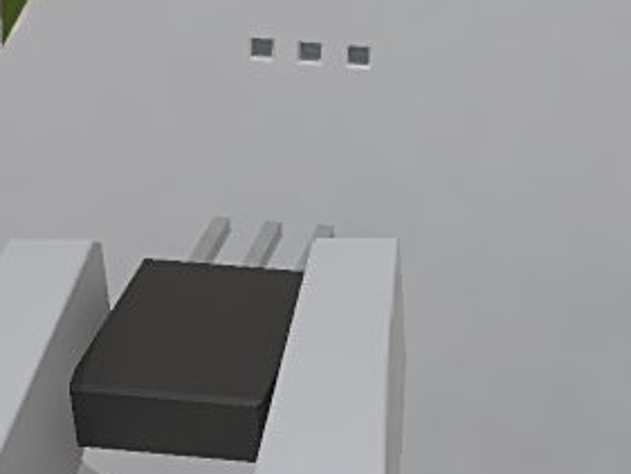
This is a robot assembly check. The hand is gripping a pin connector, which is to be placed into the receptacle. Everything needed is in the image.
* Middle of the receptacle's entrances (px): (310, 53)
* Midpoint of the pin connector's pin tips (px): (274, 227)
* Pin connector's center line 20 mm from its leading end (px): (174, 411)
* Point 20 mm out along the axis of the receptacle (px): (271, 200)
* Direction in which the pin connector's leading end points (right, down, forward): [0.14, -0.46, 0.88]
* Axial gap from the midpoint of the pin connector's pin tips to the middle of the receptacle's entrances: 18.4 mm
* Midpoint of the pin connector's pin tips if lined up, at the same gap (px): (274, 187)
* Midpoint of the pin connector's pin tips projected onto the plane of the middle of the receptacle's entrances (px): (308, 90)
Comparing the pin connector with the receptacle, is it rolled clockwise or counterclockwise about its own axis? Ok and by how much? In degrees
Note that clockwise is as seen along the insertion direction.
Counterclockwise, 5.4°
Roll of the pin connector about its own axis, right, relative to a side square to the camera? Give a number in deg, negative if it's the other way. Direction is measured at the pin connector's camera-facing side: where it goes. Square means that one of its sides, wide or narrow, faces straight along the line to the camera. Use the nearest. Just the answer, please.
-27.9
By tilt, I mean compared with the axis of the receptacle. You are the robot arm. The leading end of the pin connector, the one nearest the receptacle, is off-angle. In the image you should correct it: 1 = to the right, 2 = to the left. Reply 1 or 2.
2
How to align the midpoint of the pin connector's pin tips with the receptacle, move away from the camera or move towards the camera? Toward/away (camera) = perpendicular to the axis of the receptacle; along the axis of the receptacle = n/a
Towards
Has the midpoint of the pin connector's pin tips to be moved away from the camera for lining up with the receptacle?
No
